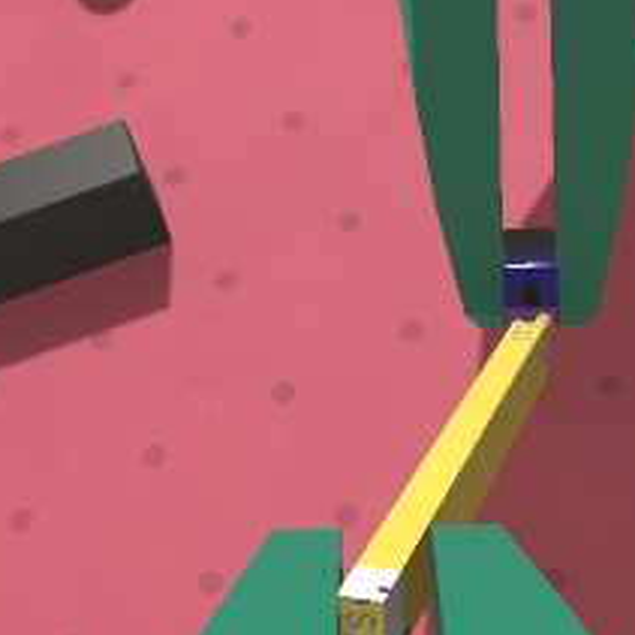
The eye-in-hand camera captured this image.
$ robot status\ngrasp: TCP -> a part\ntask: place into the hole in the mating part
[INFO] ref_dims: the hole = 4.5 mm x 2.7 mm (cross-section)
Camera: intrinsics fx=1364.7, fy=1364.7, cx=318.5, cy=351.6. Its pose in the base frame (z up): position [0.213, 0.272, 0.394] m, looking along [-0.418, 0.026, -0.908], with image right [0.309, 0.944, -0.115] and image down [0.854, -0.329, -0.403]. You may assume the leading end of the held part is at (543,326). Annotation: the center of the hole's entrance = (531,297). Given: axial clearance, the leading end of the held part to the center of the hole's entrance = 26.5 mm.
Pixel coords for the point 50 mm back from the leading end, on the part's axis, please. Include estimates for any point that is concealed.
(453,481)
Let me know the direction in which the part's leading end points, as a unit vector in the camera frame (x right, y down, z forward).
[0.34, -0.34, 0.88]
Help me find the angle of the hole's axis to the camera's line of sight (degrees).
16.8°
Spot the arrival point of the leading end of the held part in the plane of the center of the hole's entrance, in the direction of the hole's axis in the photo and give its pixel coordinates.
(539,274)
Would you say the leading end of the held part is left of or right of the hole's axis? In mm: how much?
Right, 2 mm
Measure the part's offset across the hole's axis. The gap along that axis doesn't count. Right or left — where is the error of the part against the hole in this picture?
Right
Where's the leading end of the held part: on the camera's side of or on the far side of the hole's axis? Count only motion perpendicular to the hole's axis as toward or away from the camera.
Camera's side
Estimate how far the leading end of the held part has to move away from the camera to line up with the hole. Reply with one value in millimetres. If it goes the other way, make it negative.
4
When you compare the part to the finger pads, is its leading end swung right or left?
Right
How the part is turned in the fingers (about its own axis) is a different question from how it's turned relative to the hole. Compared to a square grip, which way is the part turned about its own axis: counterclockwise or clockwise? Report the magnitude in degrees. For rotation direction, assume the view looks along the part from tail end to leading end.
Unclear from this view: probably between 10.0° clockwise and 20.0° counterclockwise. I'd look again from closer, or from another side.
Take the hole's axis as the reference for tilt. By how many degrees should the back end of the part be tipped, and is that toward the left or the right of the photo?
12.3°, toward the right.
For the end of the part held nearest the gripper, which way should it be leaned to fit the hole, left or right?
right
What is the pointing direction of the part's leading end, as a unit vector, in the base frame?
[-0.56, 0.45, -0.70]
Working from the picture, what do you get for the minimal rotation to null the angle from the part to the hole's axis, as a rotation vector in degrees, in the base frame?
[-9, 2, 8]
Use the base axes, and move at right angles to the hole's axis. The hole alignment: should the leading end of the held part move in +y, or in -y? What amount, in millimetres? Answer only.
-y, 2 mm
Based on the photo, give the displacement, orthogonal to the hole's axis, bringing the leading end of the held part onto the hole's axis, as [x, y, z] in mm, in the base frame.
[2.1, -2.1, -2.5]
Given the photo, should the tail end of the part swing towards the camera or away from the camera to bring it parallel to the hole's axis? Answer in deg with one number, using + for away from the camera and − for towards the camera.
-0.6
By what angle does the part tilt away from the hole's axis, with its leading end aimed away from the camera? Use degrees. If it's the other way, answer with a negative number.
-0.6
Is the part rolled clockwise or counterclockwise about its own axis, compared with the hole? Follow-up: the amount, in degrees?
Unclear from this view: somewhere between 16.0° clockwise and 14.0° counterclockwise. A closer look or another angle would help.
